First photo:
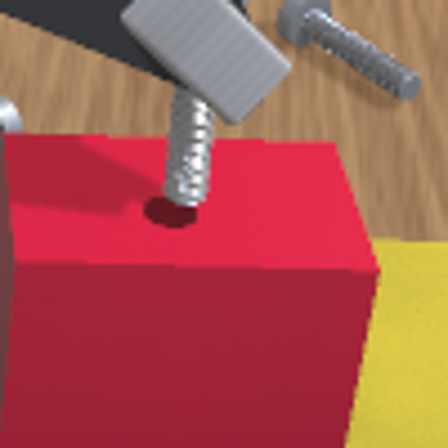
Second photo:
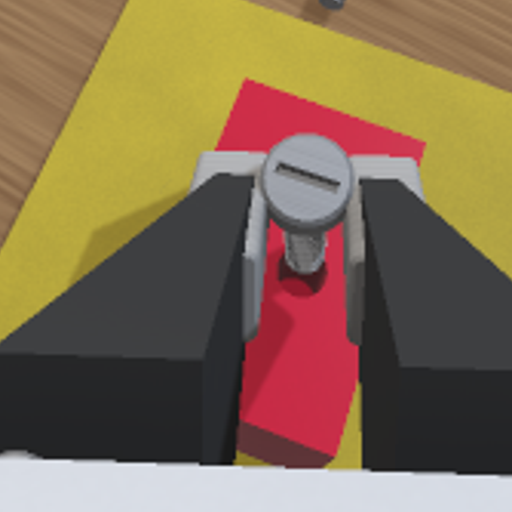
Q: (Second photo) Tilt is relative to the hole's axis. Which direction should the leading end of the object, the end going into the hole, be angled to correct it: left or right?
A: left
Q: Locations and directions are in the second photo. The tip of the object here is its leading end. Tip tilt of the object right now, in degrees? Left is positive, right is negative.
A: -4°
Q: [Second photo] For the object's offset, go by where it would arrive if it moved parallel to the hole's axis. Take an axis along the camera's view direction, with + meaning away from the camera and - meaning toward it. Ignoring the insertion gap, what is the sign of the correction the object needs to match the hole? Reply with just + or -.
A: -
